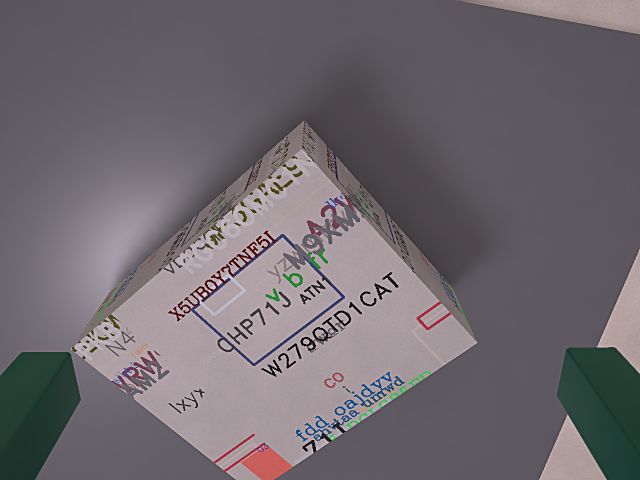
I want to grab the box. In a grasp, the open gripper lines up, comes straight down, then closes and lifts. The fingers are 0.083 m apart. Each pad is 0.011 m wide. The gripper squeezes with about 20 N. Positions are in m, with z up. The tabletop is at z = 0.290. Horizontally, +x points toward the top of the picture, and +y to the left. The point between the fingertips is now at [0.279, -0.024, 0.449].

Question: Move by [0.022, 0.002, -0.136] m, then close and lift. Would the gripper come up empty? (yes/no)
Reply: yes

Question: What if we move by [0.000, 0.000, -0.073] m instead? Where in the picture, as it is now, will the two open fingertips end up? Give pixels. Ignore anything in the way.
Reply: [174, 218] and [460, 216]

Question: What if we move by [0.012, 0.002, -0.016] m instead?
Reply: [89, 271] and [528, 267]

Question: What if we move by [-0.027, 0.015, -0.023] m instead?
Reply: [70, 411] and [433, 408]

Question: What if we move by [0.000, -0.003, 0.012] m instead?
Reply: [68, 425] and [612, 420]

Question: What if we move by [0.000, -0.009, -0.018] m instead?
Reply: [155, 321] and [570, 318]
